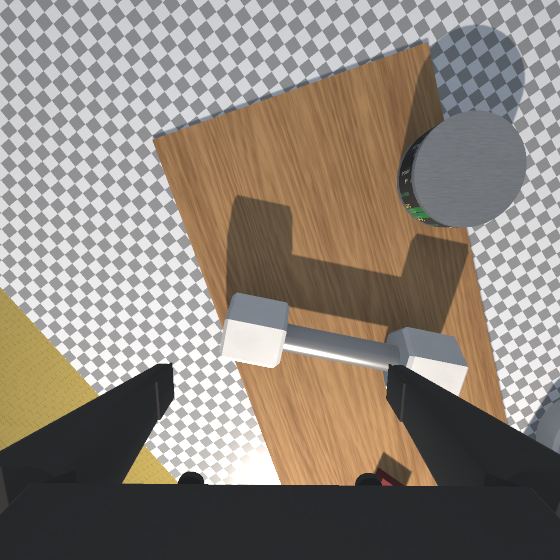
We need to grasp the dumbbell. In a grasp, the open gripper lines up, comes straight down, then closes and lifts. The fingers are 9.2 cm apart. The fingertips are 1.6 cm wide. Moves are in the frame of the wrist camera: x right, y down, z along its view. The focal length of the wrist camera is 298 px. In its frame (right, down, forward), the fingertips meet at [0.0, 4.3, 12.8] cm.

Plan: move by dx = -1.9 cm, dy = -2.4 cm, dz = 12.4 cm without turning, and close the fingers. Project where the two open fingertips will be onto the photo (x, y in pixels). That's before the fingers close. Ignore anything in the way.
[203, 302] and [311, 303]

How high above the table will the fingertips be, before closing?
2.9 cm

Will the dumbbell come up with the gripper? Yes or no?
No
